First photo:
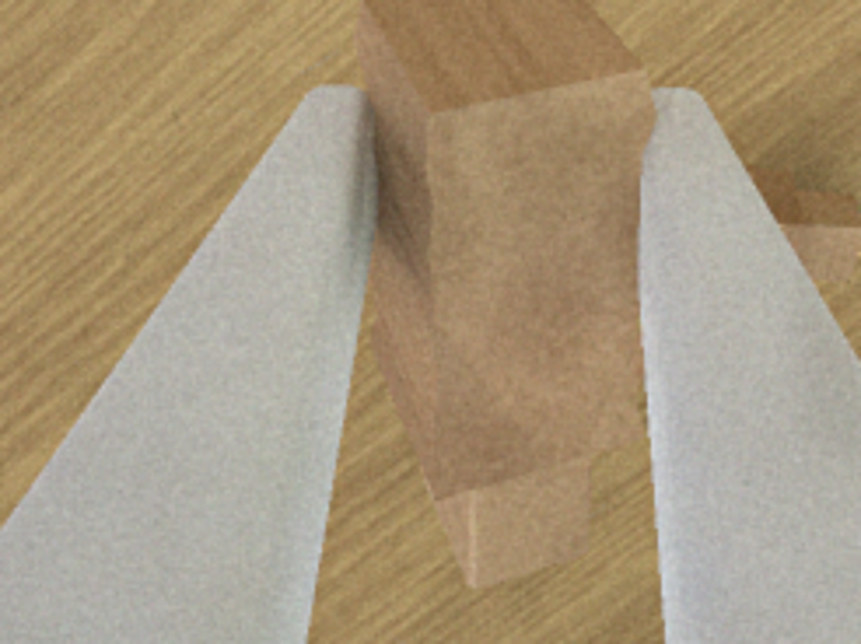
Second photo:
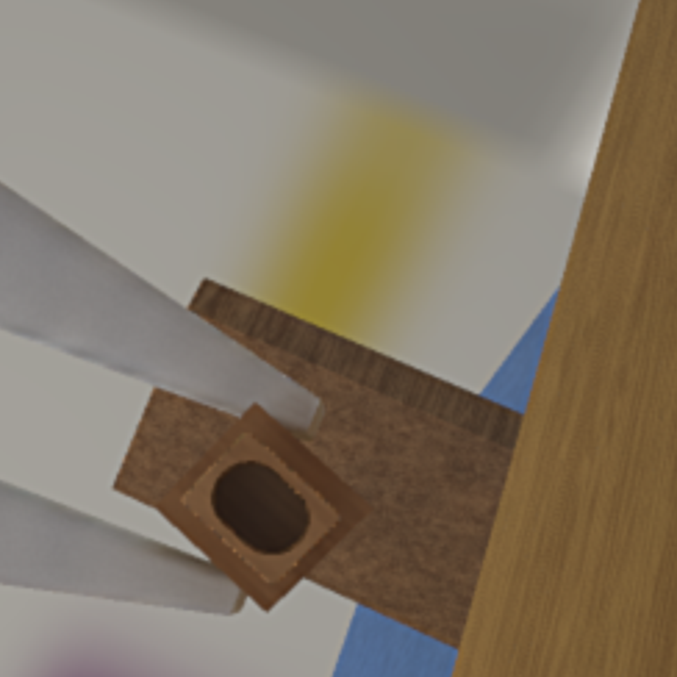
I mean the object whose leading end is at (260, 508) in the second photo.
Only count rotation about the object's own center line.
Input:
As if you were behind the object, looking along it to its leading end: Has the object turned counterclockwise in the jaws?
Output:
Yes

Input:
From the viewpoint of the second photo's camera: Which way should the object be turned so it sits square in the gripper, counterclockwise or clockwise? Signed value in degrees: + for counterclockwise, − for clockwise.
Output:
+22

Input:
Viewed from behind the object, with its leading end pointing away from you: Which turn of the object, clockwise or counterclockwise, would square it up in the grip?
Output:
Clockwise
